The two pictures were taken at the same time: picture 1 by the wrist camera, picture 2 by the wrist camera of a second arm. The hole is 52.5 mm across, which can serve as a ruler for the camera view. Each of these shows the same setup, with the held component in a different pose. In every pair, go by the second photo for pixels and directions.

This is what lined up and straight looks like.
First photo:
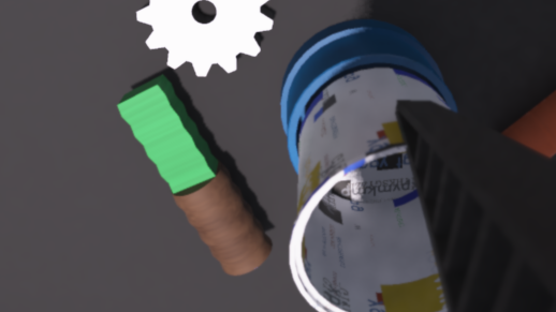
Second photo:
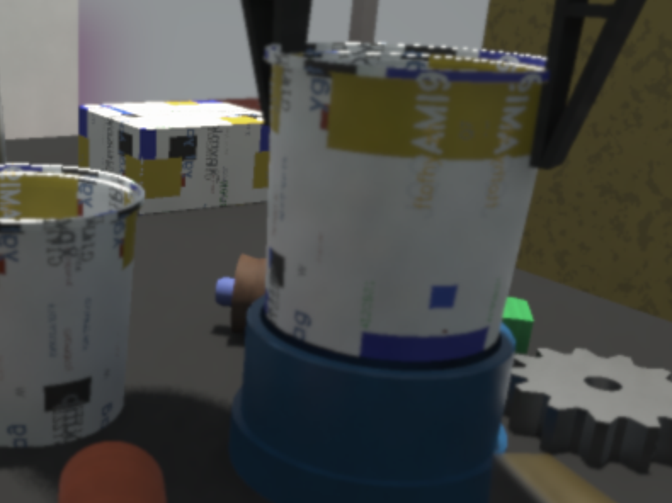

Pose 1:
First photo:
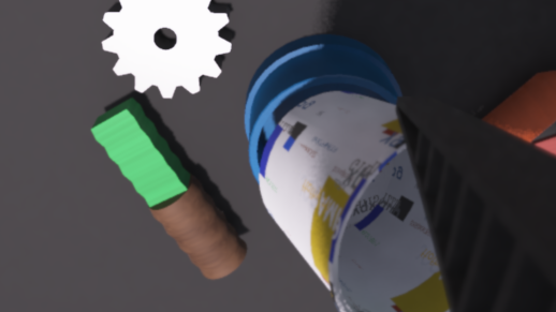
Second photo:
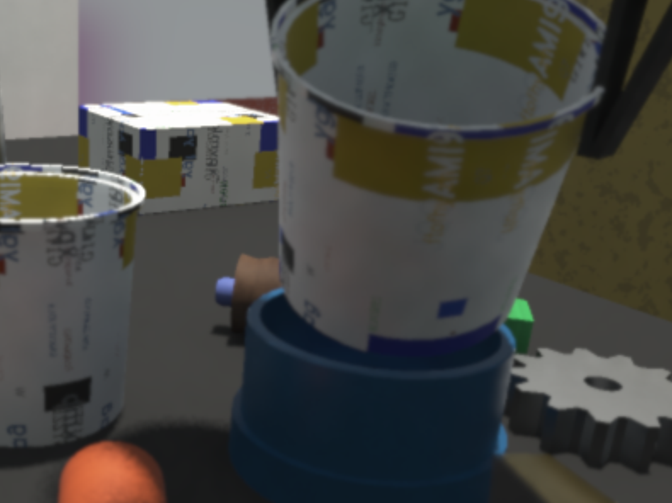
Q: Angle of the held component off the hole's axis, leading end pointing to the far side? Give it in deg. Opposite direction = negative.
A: +24
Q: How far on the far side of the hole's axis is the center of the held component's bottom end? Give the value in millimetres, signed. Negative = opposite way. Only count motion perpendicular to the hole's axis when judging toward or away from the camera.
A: +0.8
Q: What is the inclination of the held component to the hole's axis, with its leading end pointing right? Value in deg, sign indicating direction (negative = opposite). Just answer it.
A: -2
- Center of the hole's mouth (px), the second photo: [378, 322]

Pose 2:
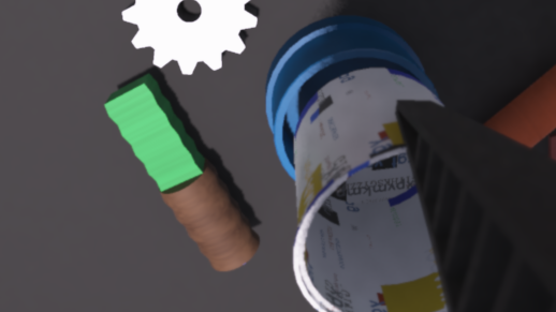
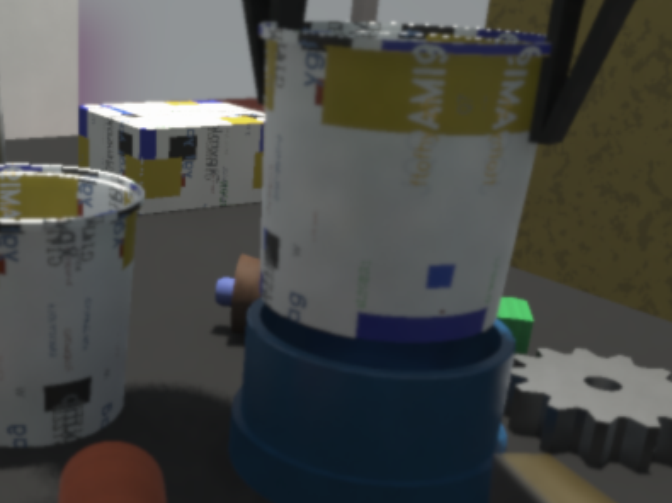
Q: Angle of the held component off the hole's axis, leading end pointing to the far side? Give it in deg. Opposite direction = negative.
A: 0
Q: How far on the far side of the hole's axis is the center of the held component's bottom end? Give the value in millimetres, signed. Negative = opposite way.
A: -2.1
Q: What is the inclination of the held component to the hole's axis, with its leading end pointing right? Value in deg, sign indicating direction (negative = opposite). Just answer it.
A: 0
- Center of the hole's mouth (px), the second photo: [378, 322]
